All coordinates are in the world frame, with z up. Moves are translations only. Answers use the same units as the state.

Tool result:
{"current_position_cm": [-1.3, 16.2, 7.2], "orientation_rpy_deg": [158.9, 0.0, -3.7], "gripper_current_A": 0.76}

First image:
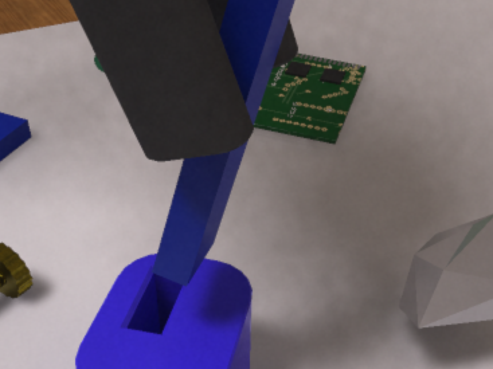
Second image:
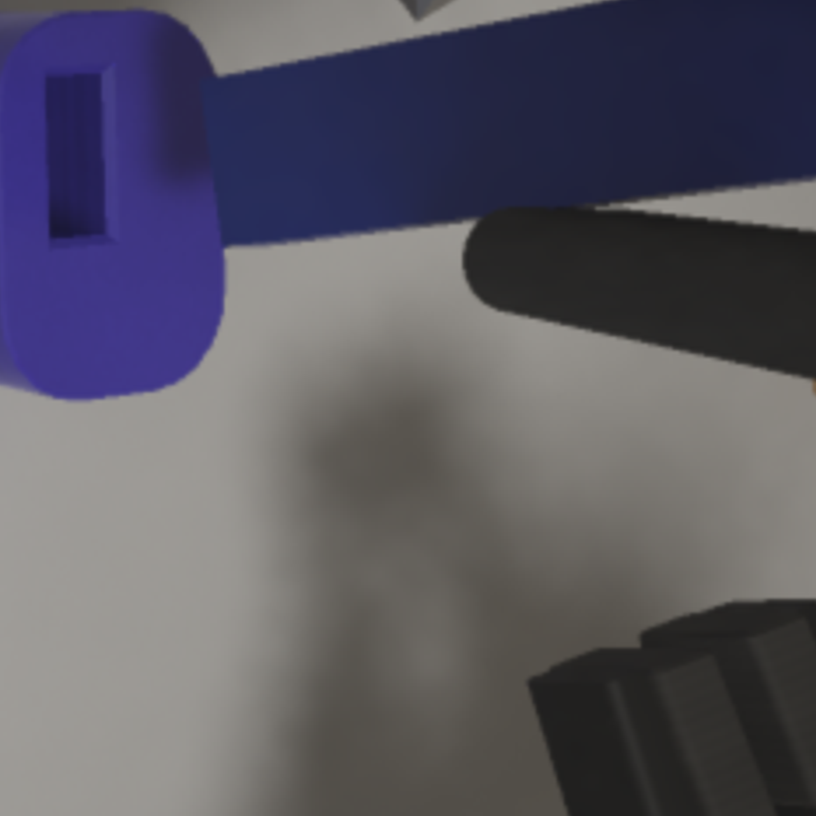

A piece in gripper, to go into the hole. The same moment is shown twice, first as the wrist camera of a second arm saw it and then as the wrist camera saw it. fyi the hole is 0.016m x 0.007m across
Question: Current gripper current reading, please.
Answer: 0.76 A
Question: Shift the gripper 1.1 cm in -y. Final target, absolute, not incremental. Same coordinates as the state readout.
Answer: [-1.3, 15.1, 7.2]
